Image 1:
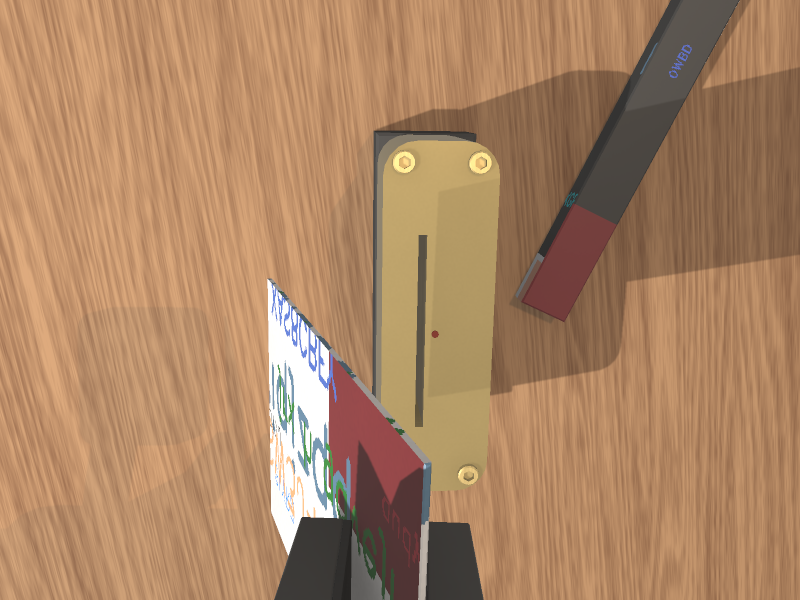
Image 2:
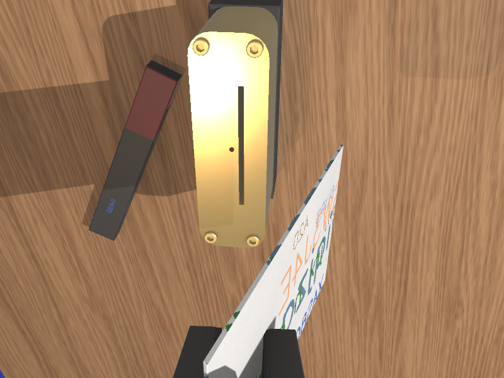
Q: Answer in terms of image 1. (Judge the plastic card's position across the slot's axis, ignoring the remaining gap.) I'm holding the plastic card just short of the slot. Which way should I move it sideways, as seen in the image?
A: Right.
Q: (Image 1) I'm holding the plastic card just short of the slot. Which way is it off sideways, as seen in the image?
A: Left.
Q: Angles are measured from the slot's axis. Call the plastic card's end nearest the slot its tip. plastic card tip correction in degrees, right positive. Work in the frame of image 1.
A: 17
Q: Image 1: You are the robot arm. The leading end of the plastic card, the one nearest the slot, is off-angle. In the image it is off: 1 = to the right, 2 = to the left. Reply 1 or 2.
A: 2
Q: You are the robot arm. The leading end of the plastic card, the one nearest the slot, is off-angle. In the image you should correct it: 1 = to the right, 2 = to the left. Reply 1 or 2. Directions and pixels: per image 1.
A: 1
